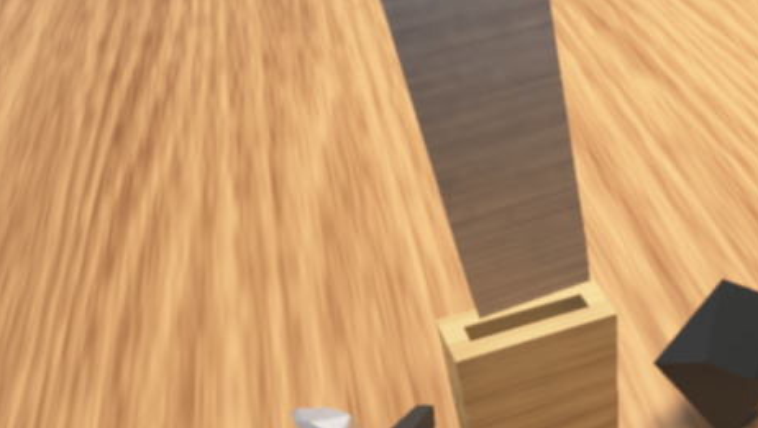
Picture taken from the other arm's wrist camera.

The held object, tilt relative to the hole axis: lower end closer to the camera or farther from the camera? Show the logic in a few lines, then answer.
If it were straight, the held object would be seen about 51° from end-on
It's seen about 48° from end-on
Its top leans 51 - 48 = 3° closer to the camera, so its lower end points farther from the camera
So: Farther

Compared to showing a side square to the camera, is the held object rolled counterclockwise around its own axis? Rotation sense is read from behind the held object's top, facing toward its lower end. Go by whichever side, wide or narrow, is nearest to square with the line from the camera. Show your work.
Across its lower end, its midline runs from (478, 317) to (589, 279)
Square to the camera, that would run from (476, 310) to (592, 286)
So it's rolled about 11° counterclockwise
So: Yes

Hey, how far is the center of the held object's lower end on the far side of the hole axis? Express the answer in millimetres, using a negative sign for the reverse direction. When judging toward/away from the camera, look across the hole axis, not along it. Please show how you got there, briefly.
Lower end at (535, 298), hole at (527, 316)
Gap along the axis ≈ 10.5 mm
Pushed straight in, it lands at (540, 344)
Its miss has a component of 29.2 px closer to the camera
Scale that way ≈ 3.72 px/mm
Offset = 29.2 / 3.72 = 7.8 mm
So: -7.8
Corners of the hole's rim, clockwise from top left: (462, 327), (580, 293), (589, 306), (470, 341)
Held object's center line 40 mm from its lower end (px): (483, 69)
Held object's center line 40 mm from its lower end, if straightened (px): (510, 60)
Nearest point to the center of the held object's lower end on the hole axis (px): (522, 270)
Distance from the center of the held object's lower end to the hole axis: 8.0 mm
